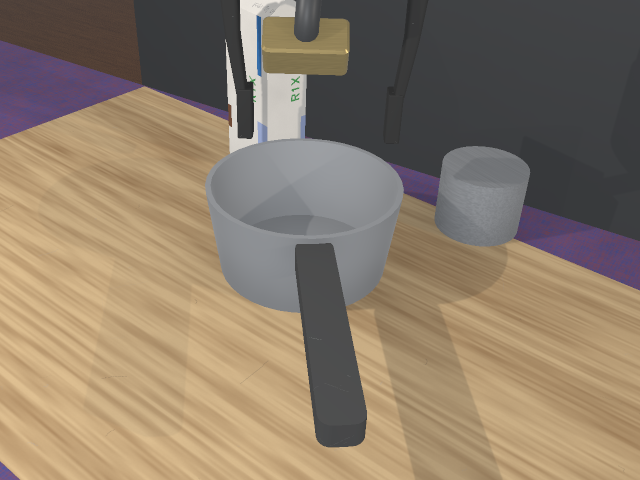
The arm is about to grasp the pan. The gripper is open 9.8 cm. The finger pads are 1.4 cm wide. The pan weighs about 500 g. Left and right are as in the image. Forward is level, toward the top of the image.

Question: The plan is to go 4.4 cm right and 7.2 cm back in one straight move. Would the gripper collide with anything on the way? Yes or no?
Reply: Yes
